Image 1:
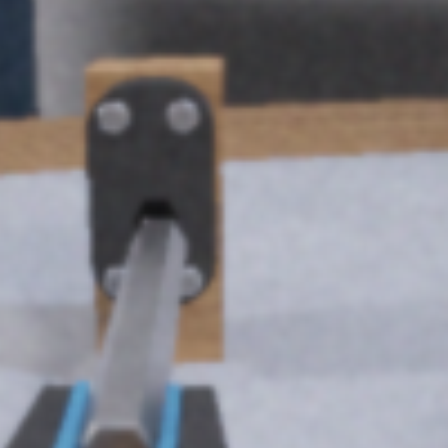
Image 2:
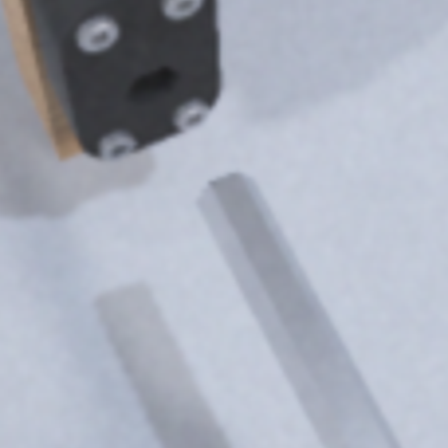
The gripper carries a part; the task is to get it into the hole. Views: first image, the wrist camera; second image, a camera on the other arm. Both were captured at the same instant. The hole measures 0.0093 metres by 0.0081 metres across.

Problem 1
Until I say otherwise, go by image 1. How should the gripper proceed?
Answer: Shift the part 1.3 mm left and 2.3 mm farther from the camera. Then guide it straight in.
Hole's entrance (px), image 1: (156, 221)
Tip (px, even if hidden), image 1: (159, 242)
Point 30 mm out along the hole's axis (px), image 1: (144, 271)
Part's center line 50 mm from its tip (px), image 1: (135, 365)
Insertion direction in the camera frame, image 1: [0.00, -0.30, 0.95]
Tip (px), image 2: (223, 187)
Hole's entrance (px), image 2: (153, 86)
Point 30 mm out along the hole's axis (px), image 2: (241, 255)
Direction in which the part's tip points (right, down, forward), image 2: [-0.45, -0.74, 0.50]
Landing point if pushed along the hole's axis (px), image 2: (163, 74)
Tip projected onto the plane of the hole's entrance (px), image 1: (166, 211)

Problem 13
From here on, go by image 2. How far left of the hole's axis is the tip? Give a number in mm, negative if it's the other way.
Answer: -2.2

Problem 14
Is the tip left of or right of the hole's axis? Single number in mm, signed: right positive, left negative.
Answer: 2.2
